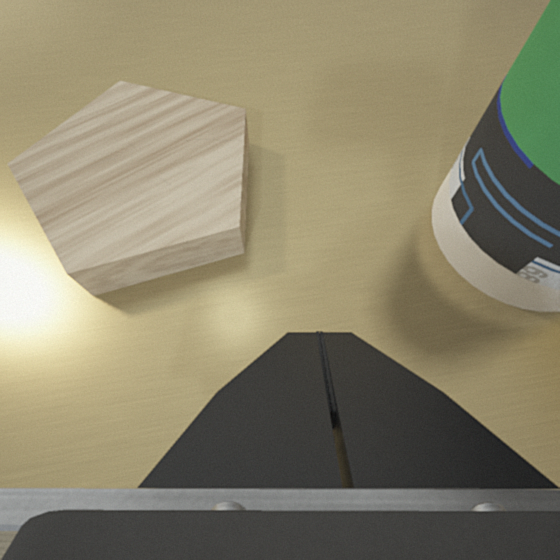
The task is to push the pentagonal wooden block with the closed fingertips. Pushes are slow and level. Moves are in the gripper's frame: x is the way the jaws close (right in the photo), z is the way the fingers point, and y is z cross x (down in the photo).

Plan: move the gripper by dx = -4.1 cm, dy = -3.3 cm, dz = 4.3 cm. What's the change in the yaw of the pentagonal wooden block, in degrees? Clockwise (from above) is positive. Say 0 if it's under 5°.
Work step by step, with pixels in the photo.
The push goes from (318, 338) to (191, 180).
In the photo, it goes mostly up.
The center of mass is at (145, 179). Projected to the push's height, it's at (143, 175).
The push's line passes right of the center of mass.
Pushing up, right of the center of mass, turns it counterclockwise.
Answer: -8

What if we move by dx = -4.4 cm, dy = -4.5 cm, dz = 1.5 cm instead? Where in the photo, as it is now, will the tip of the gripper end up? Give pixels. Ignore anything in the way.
(146, 156)
